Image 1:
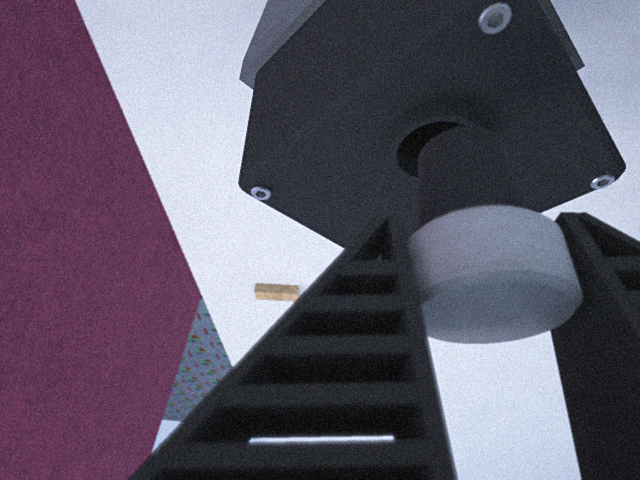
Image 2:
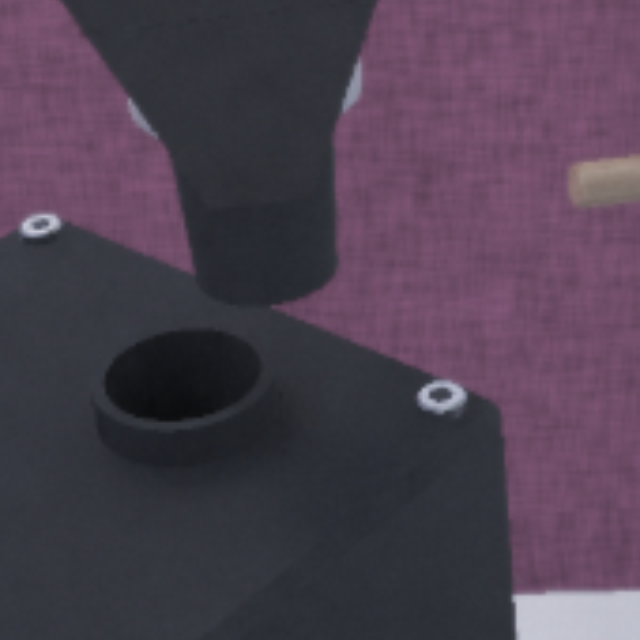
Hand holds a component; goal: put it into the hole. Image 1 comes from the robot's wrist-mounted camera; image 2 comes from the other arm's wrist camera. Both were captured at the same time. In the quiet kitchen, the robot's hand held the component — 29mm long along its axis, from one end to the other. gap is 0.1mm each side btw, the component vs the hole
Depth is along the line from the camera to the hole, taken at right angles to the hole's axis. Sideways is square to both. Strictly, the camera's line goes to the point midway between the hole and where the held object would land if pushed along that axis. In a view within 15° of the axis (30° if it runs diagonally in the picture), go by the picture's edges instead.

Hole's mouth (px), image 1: (435, 152)
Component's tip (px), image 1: (459, 158)
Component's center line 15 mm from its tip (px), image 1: (473, 229)
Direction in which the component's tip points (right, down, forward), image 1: [0.04, -0.84, 0.55]
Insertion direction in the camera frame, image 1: [0.01, -0.84, 0.55]
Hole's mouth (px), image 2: (182, 373)
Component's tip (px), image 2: (266, 269)
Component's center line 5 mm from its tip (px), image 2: (261, 225)
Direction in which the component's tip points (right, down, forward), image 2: [0.12, 0.90, 0.42]
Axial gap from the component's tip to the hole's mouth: 11.5 mm
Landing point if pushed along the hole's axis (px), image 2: (278, 365)
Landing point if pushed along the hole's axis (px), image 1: (449, 113)

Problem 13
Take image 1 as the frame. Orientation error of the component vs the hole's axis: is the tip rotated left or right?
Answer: Right

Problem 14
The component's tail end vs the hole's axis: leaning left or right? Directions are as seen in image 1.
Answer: Left

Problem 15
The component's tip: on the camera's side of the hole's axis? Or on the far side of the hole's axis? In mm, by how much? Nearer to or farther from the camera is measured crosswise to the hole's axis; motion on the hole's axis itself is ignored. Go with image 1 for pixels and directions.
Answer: Camera's side, 9.0 mm

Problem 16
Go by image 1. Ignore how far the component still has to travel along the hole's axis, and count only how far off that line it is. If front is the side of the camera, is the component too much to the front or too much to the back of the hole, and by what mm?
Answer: Too much to the front, 9.0 mm.

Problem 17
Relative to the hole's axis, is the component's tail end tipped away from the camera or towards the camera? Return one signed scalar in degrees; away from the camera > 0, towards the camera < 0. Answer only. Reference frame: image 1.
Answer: -0.9
